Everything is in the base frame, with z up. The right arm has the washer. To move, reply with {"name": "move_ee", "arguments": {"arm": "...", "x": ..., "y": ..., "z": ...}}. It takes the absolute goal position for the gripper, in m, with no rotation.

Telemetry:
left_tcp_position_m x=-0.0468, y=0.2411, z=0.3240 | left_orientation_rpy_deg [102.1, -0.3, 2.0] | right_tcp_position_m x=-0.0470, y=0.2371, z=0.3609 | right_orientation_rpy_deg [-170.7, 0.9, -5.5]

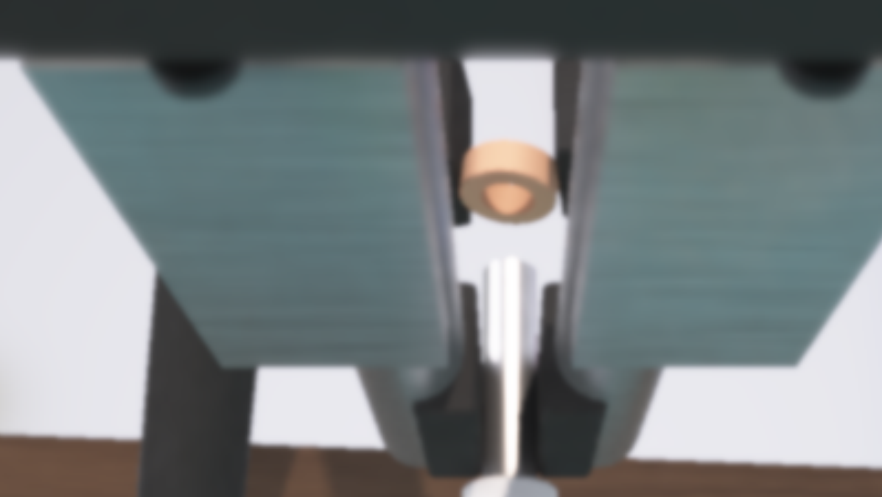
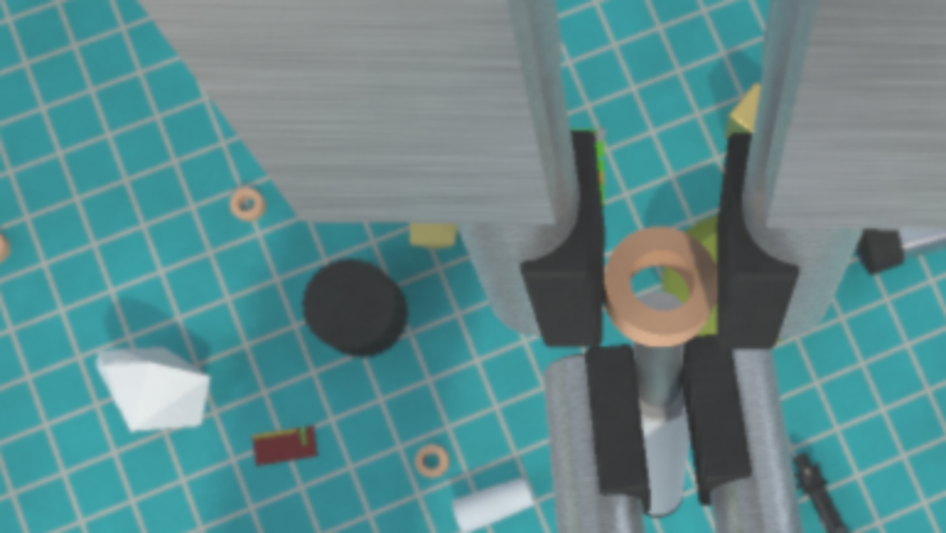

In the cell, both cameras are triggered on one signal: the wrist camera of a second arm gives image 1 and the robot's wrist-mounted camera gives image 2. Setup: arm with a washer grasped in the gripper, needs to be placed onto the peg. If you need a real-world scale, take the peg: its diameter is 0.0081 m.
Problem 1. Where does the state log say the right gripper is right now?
x=-0.0470, y=0.2371, z=0.3609

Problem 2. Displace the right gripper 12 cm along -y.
{"name": "move_ee", "arguments": {"arm": "right", "x": -0.0470, "y": 0.1171, "z": 0.3609}}
